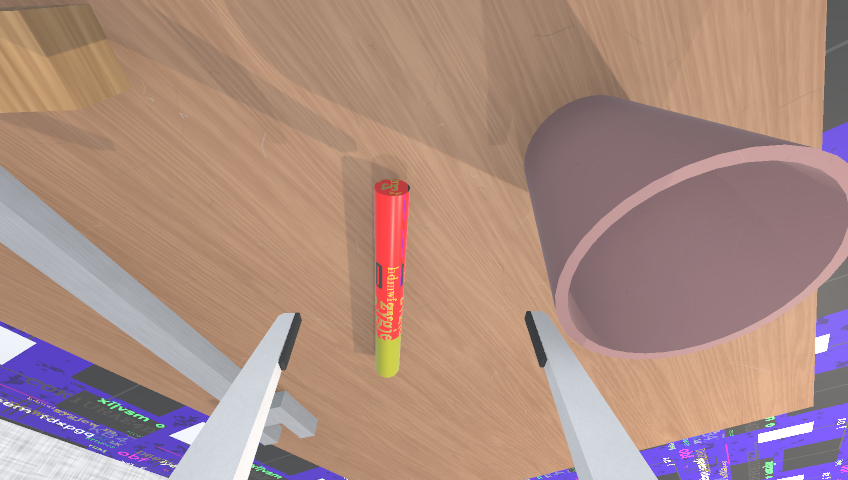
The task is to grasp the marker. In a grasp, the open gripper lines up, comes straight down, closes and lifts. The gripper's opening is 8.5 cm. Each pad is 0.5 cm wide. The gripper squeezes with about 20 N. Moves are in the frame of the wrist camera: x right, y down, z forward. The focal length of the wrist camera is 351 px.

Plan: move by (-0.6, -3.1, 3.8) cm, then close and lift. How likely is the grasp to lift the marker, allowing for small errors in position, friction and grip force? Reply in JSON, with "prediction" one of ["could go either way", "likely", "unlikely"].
{"prediction": "could go either way"}

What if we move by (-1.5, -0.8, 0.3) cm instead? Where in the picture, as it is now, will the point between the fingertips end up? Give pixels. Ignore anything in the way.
(375, 292)

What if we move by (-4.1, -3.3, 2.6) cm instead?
(325, 230)

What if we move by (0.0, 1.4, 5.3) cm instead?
(416, 320)

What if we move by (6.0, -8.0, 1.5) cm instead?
(556, 118)

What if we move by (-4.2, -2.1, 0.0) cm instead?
(304, 258)

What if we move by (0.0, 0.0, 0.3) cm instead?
(414, 313)

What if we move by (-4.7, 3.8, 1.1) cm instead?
(301, 402)
